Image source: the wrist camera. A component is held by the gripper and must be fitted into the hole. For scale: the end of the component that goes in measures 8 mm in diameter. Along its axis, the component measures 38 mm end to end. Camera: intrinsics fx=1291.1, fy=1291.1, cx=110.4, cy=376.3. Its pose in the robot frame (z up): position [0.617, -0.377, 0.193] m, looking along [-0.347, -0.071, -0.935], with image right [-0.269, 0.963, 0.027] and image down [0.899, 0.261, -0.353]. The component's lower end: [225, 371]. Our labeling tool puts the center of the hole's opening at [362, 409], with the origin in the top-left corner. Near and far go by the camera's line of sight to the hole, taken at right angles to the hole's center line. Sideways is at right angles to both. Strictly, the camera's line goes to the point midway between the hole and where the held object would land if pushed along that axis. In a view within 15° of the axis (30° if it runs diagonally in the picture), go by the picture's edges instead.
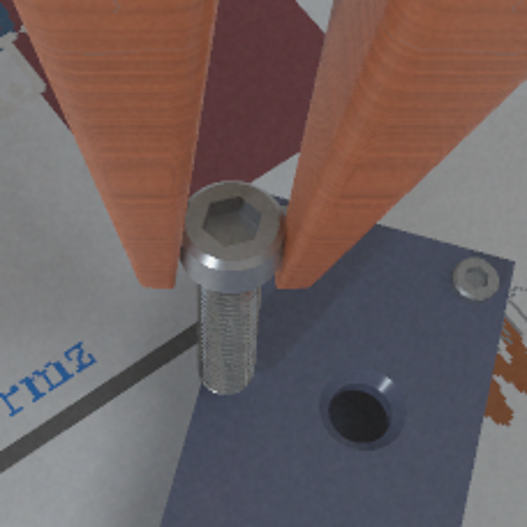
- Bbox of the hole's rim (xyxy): [331, 379, 394, 439]
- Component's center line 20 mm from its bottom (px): [228, 300]
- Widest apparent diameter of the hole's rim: 65 px
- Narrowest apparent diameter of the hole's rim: 59 px
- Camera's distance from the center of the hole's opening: 18.8 cm
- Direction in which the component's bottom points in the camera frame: [0.06, 0.45, 0.89]
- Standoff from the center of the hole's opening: 3.3 mm
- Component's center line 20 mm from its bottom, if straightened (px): [243, 315]
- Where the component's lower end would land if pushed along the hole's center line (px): [223, 379]

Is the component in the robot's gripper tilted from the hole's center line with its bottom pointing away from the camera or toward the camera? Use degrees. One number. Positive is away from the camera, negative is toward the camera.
-3

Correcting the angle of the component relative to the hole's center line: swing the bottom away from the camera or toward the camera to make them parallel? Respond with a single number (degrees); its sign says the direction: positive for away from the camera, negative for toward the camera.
3

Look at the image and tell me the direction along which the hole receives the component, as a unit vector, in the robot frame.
[0.00, 0.00, -1.00]

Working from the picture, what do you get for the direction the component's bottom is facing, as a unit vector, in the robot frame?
[0.08, 0.11, -0.99]

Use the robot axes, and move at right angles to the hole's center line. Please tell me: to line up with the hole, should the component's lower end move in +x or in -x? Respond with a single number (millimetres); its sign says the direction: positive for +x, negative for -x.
-1.2

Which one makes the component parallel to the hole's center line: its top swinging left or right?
Right

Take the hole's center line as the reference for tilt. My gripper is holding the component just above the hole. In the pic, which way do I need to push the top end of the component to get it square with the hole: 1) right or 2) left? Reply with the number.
1
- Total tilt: 8°
